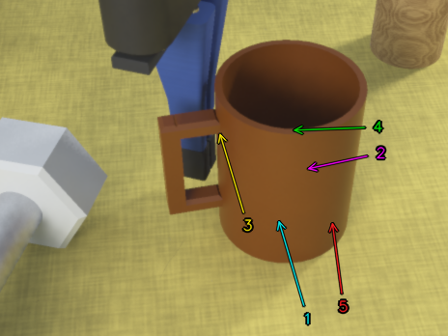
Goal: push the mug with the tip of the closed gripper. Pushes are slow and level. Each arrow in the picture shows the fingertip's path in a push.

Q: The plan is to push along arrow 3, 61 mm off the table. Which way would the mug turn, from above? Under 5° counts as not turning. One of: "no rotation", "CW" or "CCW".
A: CW

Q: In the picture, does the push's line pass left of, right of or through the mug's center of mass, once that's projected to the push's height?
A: Left of it

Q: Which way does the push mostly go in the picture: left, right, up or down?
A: up

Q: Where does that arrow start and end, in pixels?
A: From (243, 212) to (220, 134)
